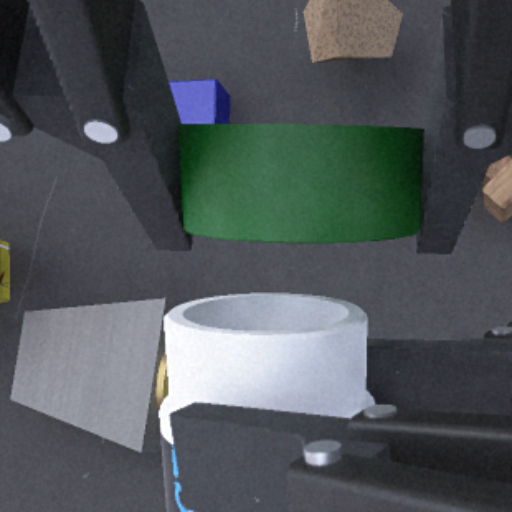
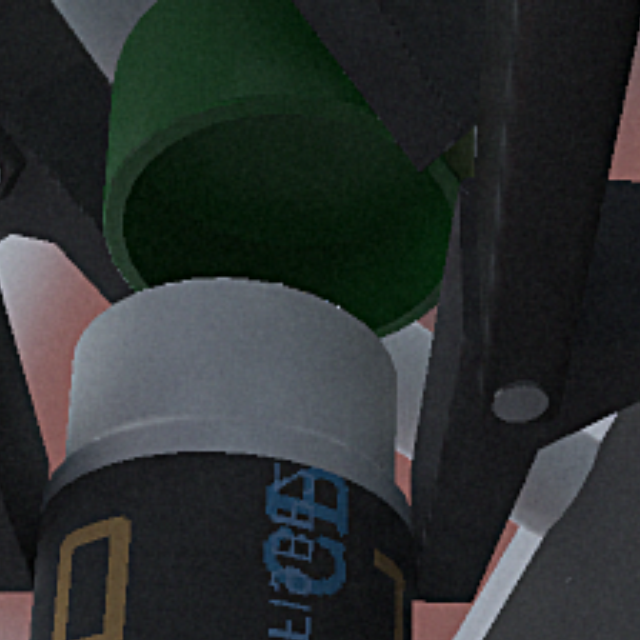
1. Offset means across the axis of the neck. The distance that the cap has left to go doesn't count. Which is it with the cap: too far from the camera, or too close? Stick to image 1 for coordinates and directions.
Too far from the camera, 2 mm.

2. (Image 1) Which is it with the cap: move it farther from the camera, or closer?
Move it closer to the camera, 2 mm.

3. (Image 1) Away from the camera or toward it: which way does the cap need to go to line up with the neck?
toward

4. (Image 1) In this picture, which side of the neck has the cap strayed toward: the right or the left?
It has strayed toward the right.

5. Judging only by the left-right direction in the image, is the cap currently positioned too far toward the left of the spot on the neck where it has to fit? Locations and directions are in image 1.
No
